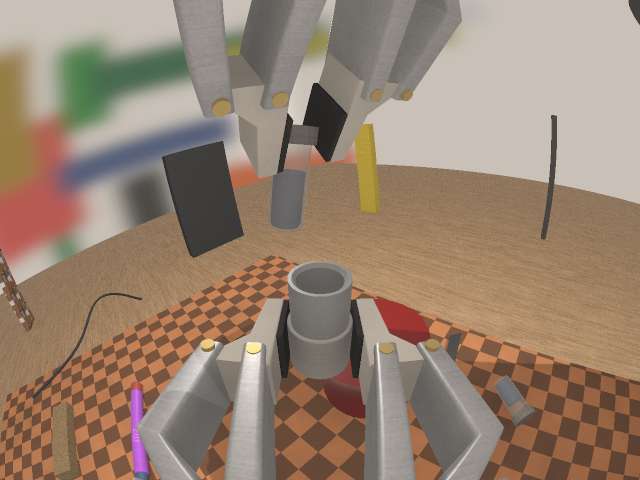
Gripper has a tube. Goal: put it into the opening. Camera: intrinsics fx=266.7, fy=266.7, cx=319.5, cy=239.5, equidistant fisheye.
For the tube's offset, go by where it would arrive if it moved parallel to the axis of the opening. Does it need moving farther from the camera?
No.
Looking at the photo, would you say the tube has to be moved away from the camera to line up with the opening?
No
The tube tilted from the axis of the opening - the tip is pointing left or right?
Left
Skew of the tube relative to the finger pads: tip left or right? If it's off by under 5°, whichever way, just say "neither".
Left
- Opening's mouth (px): [319, 276]
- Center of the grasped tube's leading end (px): [285, 226]
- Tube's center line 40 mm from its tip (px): [294, 127]
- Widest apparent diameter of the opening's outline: 49 px
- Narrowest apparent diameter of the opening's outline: 27 px
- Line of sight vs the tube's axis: 69°
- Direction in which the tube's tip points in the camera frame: [-0.12, 0.91, 0.39]
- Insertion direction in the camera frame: [0.00, 0.90, 0.43]
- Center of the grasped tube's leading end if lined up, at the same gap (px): [319, 258]
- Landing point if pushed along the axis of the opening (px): [285, 241]
